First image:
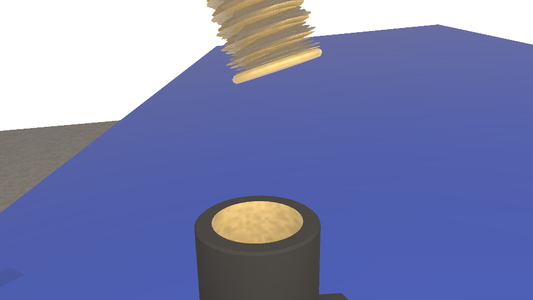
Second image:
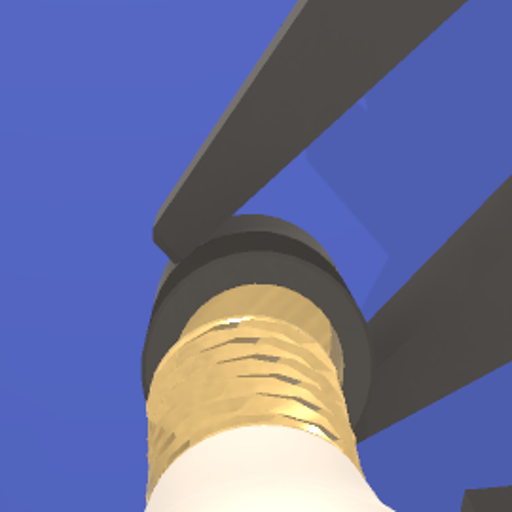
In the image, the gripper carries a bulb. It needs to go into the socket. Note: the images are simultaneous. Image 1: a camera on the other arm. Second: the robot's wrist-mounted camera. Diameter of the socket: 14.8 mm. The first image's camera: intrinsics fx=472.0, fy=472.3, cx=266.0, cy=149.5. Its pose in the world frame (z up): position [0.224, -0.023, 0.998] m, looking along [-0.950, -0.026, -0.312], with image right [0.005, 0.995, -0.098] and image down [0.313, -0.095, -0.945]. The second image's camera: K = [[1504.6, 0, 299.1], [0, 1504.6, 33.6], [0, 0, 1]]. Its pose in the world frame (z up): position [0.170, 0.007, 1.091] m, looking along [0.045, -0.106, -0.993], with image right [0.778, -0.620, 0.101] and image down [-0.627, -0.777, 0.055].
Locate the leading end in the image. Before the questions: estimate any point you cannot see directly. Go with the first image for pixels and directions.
[278, 69]
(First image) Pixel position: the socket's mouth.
[257, 220]
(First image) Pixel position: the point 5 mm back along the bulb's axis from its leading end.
[267, 36]
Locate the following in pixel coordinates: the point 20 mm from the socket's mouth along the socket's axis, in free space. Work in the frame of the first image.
[254, 99]
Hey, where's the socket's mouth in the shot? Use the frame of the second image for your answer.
[258, 369]
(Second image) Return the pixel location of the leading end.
[244, 396]
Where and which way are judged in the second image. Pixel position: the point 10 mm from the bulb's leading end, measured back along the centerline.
[254, 483]
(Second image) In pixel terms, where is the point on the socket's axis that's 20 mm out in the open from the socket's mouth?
[266, 426]
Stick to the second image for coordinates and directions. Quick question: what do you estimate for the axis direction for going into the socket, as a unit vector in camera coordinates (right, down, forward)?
[-0.06, 0.01, 1.00]
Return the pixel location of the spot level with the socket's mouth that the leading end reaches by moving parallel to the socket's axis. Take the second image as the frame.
[239, 332]
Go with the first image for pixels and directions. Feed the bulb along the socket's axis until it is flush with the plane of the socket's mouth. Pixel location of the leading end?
[279, 222]
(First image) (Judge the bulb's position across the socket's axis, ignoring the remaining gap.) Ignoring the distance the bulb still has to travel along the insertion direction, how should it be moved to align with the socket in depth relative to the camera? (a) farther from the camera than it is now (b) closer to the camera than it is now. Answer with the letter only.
a
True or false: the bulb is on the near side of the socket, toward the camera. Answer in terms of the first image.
True
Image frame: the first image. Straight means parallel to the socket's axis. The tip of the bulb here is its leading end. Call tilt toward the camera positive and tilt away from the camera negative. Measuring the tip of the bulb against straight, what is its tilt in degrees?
+10.7°
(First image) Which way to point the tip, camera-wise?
Away from the camera.
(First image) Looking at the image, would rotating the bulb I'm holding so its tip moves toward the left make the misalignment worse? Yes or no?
No
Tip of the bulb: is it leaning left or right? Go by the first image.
Right.
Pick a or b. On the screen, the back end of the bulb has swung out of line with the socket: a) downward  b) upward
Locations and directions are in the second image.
a
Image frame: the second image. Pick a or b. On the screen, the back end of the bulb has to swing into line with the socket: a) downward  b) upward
b
